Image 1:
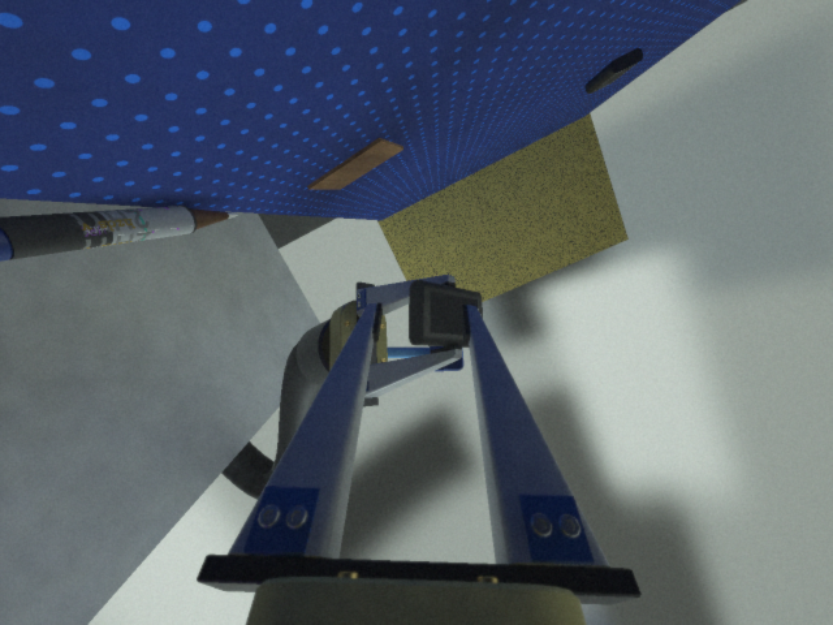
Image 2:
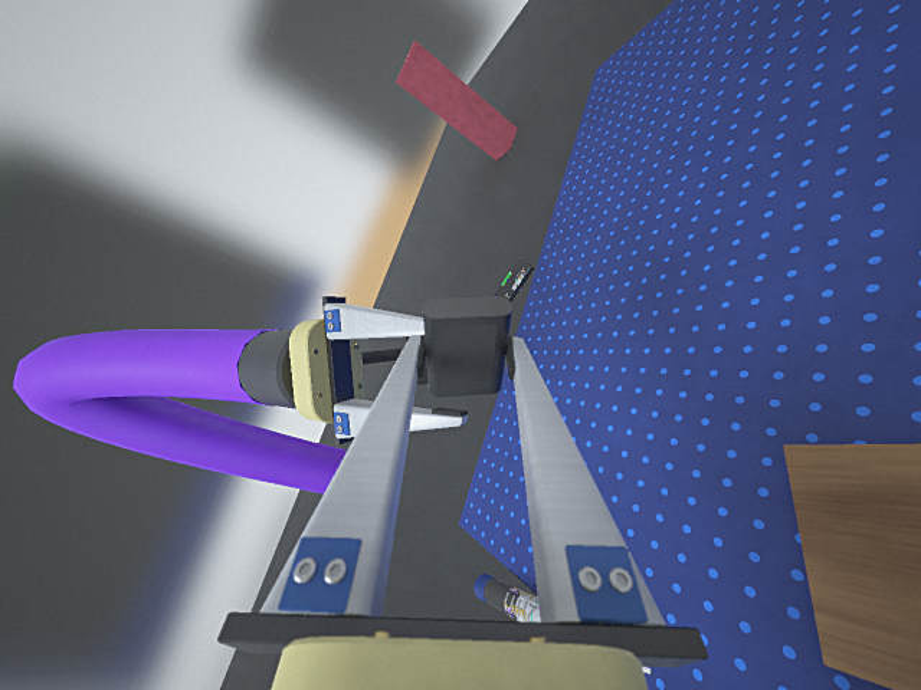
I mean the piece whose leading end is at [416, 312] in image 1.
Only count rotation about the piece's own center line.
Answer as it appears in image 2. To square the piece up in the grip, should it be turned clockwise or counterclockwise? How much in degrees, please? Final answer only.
6° clockwise

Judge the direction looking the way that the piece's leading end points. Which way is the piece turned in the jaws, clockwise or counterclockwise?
counterclockwise

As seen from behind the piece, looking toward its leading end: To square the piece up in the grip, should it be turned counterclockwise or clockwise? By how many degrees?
6° clockwise

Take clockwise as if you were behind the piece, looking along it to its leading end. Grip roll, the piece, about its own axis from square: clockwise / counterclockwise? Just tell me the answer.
counterclockwise
